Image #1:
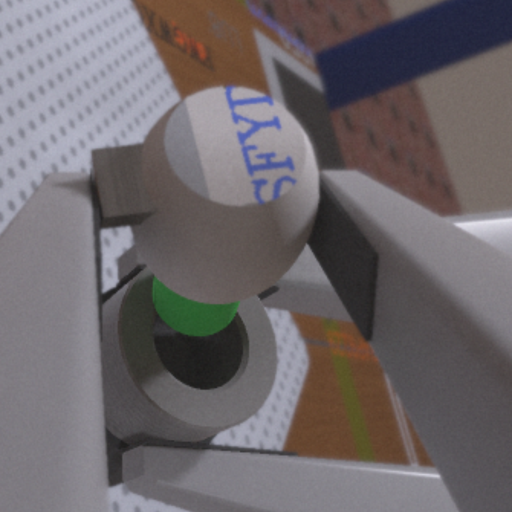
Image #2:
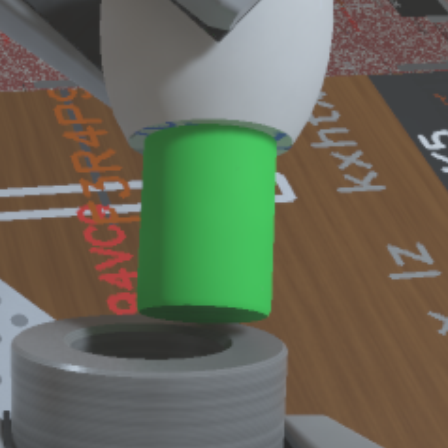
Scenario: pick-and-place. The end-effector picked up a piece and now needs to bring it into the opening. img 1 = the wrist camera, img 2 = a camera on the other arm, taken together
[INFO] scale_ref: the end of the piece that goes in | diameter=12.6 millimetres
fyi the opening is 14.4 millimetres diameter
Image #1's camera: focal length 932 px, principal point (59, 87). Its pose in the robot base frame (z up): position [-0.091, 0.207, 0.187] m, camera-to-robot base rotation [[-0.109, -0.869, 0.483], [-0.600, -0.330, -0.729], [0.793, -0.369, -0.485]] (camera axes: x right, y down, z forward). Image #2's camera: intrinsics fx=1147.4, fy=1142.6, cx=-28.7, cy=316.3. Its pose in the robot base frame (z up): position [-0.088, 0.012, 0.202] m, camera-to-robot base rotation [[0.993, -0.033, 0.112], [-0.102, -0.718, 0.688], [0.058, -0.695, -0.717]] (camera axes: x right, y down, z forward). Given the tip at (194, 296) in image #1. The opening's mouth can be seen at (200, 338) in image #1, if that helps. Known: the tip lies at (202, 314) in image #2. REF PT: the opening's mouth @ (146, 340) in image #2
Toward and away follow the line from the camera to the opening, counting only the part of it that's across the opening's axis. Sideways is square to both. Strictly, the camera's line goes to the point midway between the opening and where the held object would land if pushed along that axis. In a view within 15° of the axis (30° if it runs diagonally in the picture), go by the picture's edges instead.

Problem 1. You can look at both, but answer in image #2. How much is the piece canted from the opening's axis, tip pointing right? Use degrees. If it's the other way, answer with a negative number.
-1

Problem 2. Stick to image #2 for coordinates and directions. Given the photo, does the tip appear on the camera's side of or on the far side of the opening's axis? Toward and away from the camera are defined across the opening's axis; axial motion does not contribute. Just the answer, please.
far side

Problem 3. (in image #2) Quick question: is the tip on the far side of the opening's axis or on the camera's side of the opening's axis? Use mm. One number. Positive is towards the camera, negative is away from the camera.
-2.4

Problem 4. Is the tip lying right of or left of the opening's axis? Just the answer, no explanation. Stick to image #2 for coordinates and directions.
right

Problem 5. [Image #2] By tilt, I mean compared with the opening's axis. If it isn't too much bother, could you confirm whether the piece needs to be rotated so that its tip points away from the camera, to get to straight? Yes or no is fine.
Yes
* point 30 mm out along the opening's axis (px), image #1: (309, 270)
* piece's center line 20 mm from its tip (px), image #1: (211, 234)
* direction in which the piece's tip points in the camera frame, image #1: [0.01, 0.58, 0.81]
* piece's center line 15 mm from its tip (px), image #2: (208, 162)
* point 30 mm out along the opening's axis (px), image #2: (153, 12)
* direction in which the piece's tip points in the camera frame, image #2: [-0.07, 0.99, -0.13]
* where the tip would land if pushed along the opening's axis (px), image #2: (201, 336)
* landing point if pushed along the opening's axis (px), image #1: (188, 300)
